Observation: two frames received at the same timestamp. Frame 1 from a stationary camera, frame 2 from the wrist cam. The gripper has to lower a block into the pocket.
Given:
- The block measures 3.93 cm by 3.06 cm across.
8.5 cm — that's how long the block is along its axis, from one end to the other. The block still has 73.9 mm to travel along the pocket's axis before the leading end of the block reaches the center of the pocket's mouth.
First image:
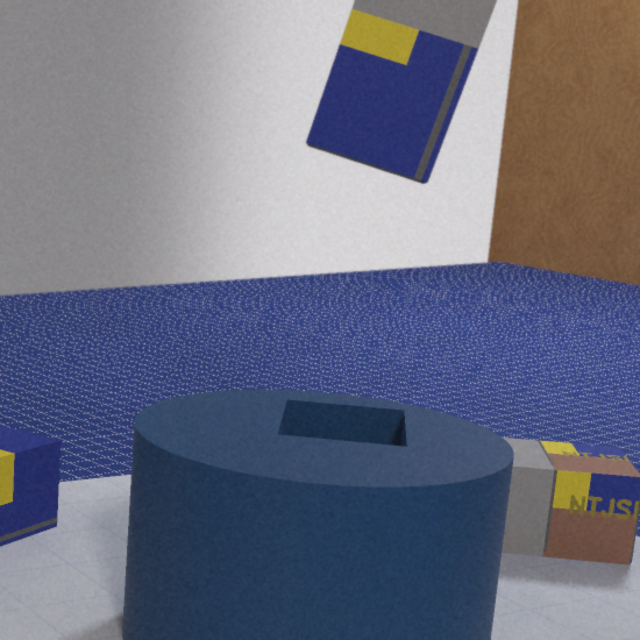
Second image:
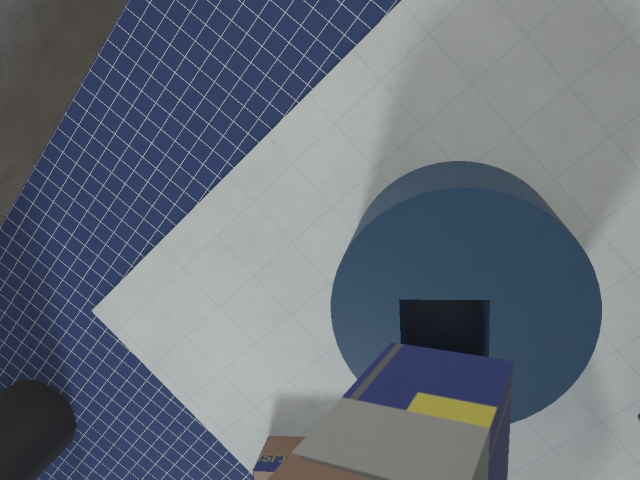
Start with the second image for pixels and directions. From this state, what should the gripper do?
Tilt the block's tail end 14 degrees right and 5 degrees to the far side, pivoting on its tip. Shift the block 18 mm to the far side. Then slide it straight in.
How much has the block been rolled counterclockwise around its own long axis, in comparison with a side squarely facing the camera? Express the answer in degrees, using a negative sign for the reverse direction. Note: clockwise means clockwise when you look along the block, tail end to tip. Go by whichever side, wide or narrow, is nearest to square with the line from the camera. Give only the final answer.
+21
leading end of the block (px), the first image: (368, 155)
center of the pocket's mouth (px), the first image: (343, 421)
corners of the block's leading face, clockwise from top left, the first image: (319, 128), (424, 163), (423, 184), (307, 146)
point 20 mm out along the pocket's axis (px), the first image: (350, 351)
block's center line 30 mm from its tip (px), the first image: (411, 37)
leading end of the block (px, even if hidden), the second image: (448, 420)
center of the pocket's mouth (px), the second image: (444, 350)
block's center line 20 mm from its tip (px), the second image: (427, 462)
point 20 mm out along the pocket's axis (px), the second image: (445, 376)
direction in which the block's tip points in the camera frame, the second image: [0.44, -0.21, 0.87]
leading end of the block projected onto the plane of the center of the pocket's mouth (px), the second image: (444, 307)
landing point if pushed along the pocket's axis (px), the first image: (341, 437)
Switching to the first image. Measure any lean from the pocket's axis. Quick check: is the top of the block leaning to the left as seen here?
No.
